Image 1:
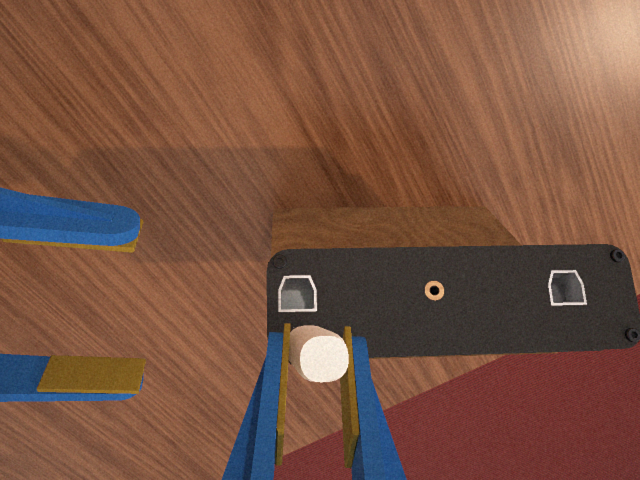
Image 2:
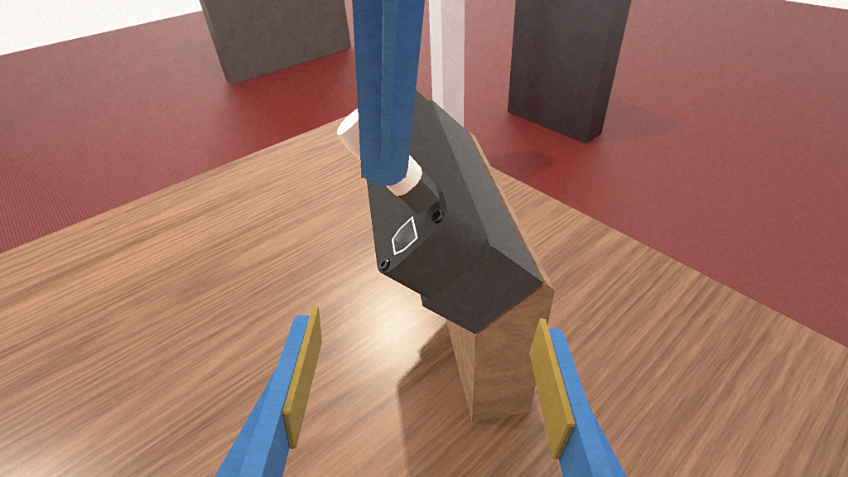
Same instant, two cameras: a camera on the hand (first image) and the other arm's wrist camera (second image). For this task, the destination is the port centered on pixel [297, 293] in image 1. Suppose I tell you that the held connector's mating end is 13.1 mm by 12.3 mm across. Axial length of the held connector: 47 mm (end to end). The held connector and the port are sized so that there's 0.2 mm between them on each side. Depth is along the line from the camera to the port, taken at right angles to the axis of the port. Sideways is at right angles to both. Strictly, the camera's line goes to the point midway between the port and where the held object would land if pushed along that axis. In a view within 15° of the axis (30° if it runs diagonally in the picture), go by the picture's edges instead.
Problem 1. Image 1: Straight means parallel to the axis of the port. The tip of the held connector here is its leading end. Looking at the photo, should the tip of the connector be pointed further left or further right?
It should be pointed further right.
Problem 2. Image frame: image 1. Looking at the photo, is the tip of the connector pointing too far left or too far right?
It's pointing too far left.
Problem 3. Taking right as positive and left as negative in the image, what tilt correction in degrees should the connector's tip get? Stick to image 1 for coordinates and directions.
5.7°
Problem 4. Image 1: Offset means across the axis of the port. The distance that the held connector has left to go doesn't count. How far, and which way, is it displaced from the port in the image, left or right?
2.5 mm right
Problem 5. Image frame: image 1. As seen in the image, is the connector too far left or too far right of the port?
Too far right
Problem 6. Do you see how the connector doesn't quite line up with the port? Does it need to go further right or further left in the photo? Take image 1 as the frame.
It needs to go further left.
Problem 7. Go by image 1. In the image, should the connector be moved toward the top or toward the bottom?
Top
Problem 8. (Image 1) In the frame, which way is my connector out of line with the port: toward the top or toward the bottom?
bottom
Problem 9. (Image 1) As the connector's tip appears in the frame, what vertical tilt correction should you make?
Tip tilted down
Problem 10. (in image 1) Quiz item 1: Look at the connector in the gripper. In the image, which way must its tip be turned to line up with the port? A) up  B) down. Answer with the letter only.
B
